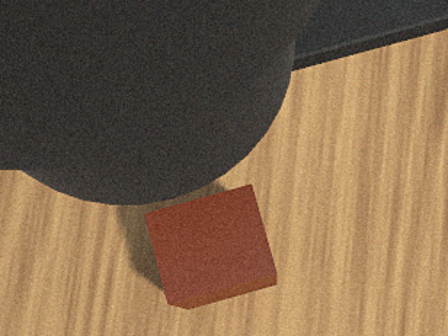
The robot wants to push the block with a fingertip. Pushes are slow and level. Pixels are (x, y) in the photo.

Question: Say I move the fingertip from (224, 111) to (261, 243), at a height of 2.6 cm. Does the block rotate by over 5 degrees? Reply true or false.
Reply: true
